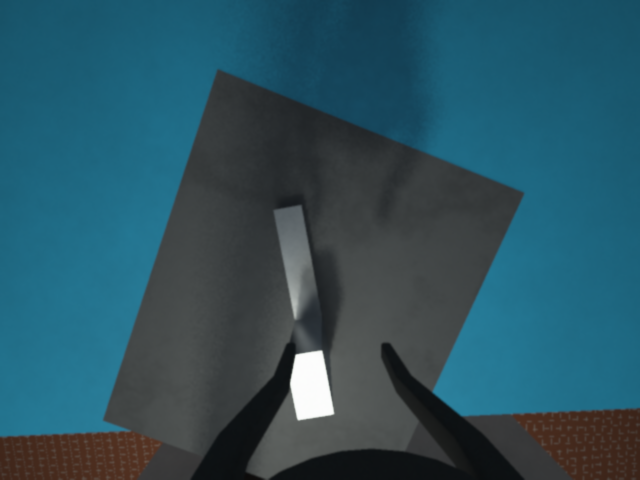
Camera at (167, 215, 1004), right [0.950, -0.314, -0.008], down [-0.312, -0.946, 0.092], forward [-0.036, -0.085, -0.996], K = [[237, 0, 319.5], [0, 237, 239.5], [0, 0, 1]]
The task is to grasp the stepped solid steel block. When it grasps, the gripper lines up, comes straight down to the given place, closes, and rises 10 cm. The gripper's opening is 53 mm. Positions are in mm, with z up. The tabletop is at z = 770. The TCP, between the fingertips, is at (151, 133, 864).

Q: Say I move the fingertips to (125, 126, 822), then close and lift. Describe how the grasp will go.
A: It's held firmly, and lifts cleanly.
